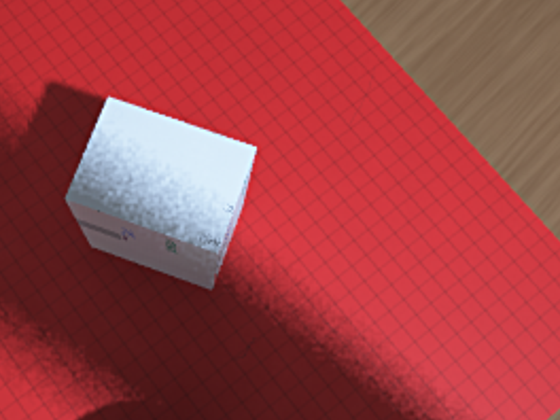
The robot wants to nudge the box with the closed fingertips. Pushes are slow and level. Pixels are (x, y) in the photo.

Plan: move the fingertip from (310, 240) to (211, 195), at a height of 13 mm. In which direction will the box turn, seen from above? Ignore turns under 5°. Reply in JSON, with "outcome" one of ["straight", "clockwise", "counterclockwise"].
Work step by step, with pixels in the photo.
In the photo, it goes mostly left.
The center of mass is at (165, 202). Projected to the push's height, it's at (166, 218).
The push's line passes above the center of mass.
Pushing left, above the center of mass, turns it counterclockwise.
Answer: {"outcome": "counterclockwise"}
